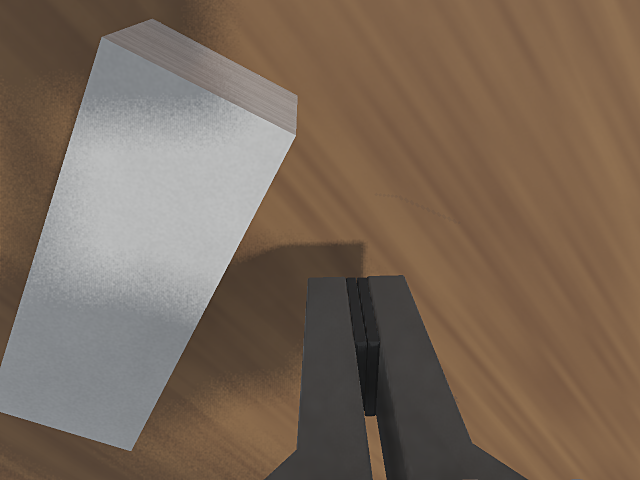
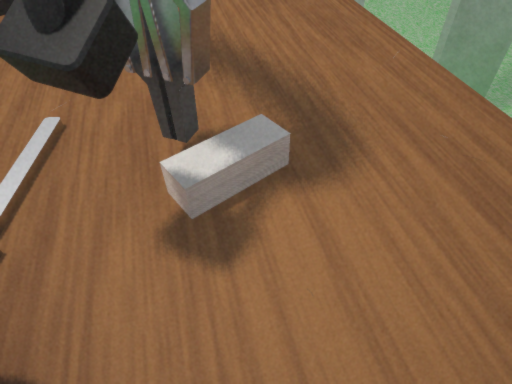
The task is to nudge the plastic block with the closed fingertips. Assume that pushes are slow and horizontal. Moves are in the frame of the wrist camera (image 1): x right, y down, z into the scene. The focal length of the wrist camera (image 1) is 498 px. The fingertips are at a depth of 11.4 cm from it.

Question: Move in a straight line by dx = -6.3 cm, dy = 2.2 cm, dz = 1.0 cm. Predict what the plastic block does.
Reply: It slides, and turns clockwise by about 25° (seen from above).

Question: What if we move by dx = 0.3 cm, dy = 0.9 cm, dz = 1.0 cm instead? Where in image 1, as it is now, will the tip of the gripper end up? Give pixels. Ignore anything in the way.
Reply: (362, 343)

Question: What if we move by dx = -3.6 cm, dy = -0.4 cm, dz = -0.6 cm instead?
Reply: (188, 298)
